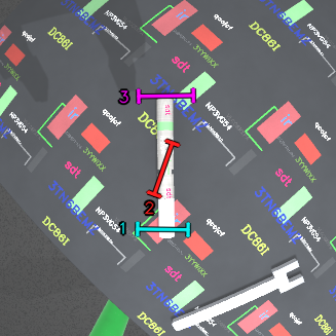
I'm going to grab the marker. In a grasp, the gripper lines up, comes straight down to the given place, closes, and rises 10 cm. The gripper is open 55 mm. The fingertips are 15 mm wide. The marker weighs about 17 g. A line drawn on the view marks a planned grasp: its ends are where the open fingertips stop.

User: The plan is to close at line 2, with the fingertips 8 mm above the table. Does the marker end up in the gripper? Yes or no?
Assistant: No
